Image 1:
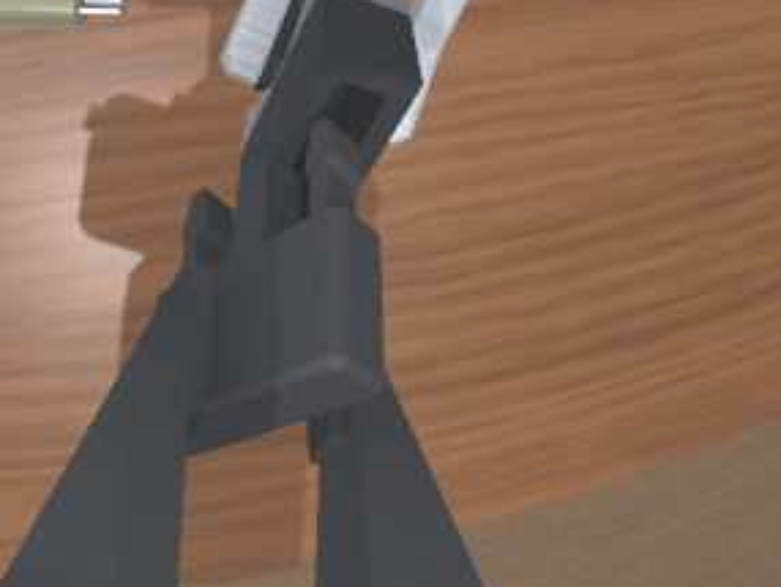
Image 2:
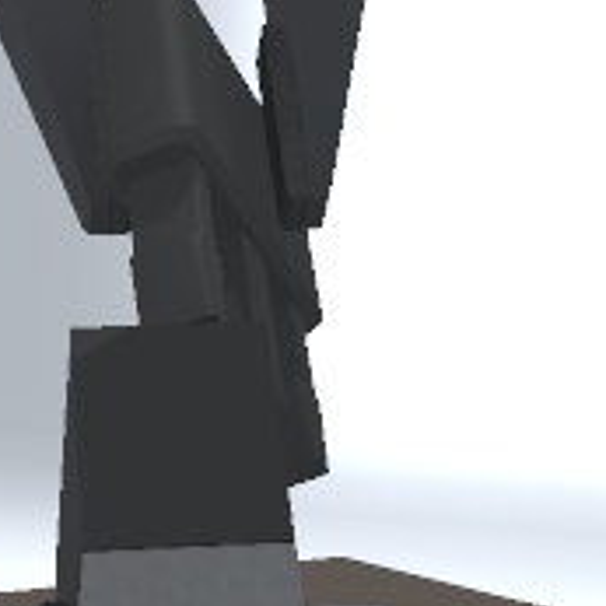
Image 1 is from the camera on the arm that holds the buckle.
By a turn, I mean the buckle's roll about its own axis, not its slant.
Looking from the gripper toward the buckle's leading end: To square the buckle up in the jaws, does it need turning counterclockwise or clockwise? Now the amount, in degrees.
counterclockwise, 28°
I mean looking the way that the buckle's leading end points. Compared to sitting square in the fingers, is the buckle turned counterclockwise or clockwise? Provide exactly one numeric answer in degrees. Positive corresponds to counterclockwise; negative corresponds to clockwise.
-28
